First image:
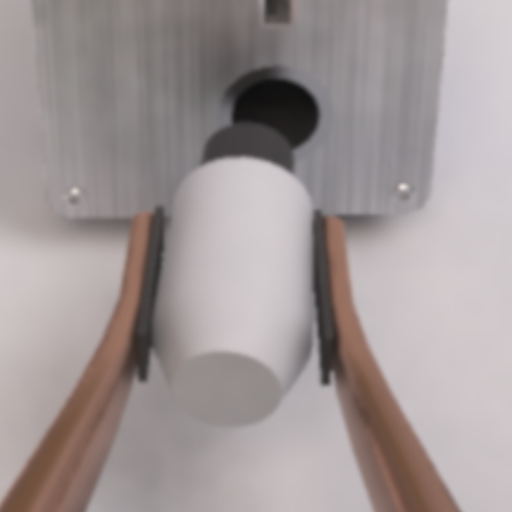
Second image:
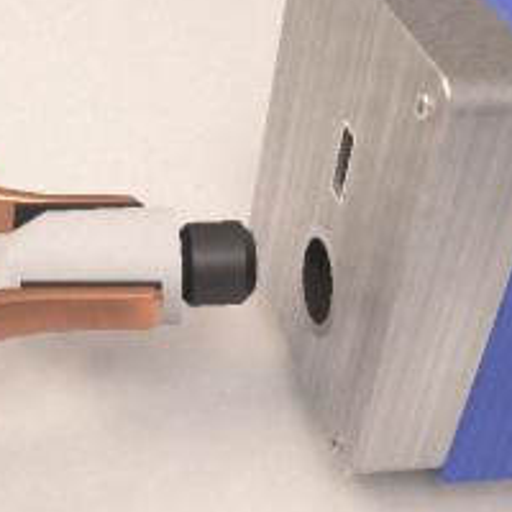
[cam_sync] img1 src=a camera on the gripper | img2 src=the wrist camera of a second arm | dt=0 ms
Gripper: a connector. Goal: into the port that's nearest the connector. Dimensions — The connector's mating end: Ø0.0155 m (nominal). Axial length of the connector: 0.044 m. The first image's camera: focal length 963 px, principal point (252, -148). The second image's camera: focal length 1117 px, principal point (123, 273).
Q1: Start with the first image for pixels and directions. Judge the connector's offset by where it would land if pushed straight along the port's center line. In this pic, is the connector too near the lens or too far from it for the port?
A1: Too near
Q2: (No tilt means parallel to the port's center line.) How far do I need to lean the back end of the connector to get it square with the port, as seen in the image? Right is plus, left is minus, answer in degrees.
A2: 6°
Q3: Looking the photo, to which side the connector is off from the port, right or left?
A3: Left
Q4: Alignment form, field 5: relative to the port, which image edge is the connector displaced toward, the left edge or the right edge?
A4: Left edge
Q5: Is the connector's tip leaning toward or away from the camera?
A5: It's leaning toward the camera.
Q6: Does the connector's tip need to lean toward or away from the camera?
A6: It needs to lean away from the camera.
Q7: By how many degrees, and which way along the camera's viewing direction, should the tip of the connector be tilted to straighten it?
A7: 4° away from the camera
